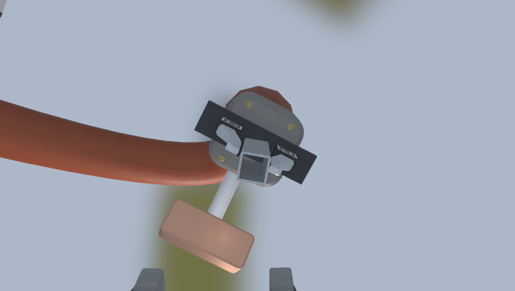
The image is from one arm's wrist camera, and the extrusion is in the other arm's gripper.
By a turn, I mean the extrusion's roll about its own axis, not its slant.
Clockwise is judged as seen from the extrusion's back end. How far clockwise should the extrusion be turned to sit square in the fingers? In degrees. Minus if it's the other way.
-17
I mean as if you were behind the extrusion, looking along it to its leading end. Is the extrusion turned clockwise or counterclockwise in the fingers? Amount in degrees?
Clockwise, 17°
